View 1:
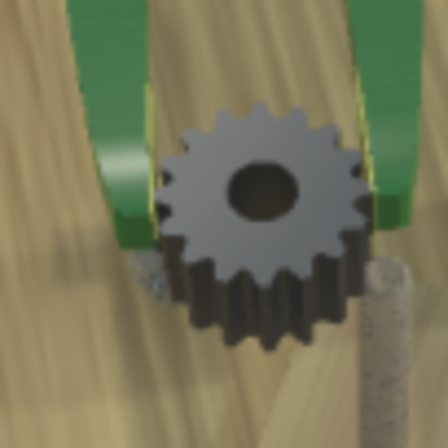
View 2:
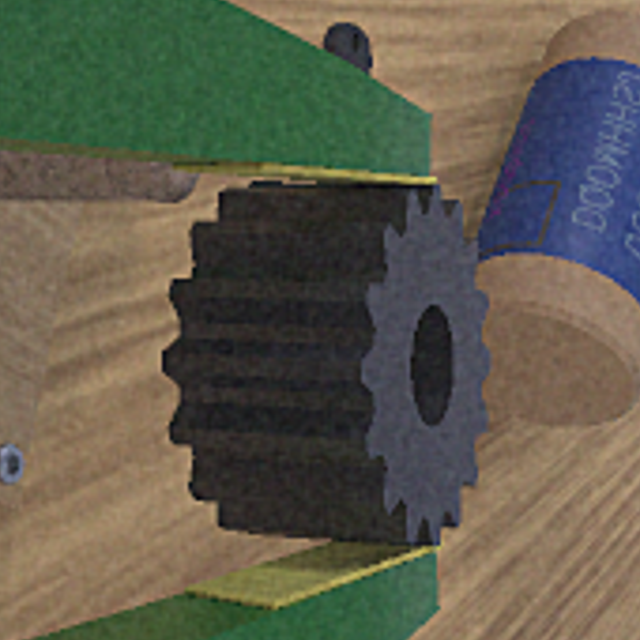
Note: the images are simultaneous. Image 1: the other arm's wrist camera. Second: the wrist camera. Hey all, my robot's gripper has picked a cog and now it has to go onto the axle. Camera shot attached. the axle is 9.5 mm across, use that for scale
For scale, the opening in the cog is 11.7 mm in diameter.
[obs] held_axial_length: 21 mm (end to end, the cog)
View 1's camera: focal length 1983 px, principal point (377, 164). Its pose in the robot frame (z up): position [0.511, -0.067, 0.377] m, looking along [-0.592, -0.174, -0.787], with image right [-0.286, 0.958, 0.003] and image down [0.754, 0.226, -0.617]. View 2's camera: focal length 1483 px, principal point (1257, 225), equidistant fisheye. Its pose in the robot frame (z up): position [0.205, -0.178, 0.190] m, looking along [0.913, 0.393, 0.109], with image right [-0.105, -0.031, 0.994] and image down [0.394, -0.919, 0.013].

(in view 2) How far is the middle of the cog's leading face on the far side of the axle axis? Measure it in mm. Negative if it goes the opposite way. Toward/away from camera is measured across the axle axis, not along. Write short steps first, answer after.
View 2: leading end at (249, 358), axle at (185, 154)
View 1: leading end at (267, 261), axle at (384, 274)
Let g be the gap along the axis, d the offset away from view 2's camera, and s the offset downward in view 2
s ≈ 19.9 mm
In view 2 it looks 6.3 mm out along the axis: 0.82 g + 0.57 d - 0.04 s = 6.3
In view 1 it looks 1.9 mm out along the axis: 0.57 g - 0.82 d - 0.08 s = 1.9
Solving: g = 7.8 mm, d = 1.2 mm
=> 1.2

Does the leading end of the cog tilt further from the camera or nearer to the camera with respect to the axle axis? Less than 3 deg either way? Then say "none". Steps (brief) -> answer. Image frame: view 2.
If it were straight, the cog would be seen about 57° from end-on
It's seen about 61° from end-on
Its tail end leans 61 - 57 = 4° further from the camera, so its leading end points nearer to the camera
=> nearer

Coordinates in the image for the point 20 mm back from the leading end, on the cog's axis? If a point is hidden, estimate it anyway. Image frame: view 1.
(262, 195)

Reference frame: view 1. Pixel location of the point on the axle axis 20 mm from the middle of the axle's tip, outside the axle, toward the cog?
(385, 203)

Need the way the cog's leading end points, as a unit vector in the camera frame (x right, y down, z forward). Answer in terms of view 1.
[-0.01, 0.57, 0.82]

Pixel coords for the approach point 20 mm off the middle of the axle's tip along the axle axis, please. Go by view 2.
(346, 154)

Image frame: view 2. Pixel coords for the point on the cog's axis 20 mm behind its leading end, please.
(423, 365)

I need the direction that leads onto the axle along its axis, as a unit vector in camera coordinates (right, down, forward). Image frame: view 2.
[-0.99, -0.01, -0.11]

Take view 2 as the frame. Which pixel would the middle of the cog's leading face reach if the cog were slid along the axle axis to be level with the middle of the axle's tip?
(188, 355)

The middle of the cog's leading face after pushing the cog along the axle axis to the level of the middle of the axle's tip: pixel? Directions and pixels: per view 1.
(269, 288)

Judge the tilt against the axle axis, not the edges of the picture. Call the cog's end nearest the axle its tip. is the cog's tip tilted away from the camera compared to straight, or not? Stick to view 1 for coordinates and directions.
yes

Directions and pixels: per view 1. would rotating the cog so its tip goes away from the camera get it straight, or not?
no
